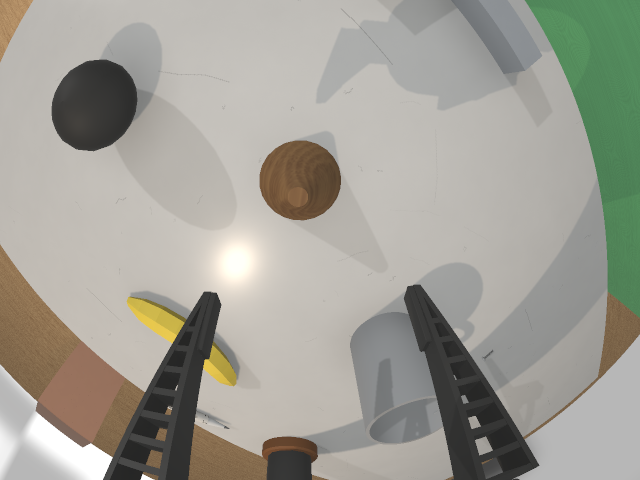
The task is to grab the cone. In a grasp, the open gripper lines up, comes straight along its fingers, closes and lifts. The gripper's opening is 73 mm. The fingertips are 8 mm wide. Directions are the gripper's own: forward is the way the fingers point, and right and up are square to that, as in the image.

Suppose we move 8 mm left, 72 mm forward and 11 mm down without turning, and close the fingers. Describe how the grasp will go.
The fingers miss it, and close on air.

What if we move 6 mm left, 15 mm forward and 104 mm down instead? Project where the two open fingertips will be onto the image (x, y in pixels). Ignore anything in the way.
(255, 375) and (358, 372)

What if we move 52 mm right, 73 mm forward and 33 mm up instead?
(336, 145) and (459, 151)

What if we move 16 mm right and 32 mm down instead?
(269, 341) and (421, 331)

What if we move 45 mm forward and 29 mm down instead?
(248, 270) and (374, 266)
